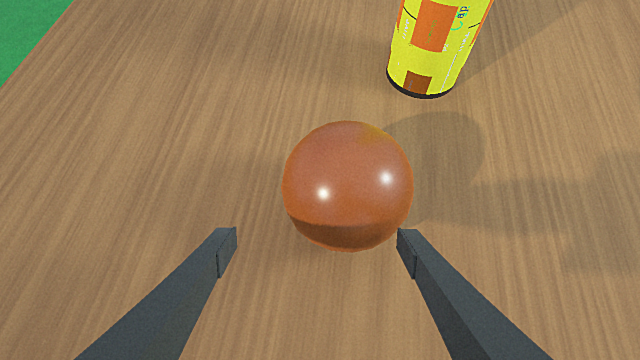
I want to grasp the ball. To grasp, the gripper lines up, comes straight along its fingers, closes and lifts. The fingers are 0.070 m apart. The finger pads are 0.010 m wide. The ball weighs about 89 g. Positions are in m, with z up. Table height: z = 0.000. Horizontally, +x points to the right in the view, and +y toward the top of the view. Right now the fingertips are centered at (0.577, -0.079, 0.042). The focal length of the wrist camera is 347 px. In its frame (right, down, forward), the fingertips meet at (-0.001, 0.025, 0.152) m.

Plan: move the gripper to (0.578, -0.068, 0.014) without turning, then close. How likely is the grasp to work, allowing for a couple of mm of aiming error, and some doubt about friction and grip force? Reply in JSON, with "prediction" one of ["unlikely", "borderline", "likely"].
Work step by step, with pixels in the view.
Open fingertips: (252, 235) and (385, 236)
Their height above the table: 0.014 m
Way in: a finger hits the ball at (390, 236).
Answer: {"prediction": "unlikely"}

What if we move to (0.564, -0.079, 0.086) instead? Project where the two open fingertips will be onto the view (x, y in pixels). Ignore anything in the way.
(171, 187) and (384, 188)

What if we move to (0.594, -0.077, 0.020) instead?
(281, 250) and (422, 251)

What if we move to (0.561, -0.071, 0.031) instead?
(212, 228) and (358, 229)

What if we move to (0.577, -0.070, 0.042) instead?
(239, 217) and (394, 218)

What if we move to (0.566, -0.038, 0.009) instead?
(238, 190) and (359, 191)

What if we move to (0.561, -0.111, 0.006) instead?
(211, 328) and (357, 328)
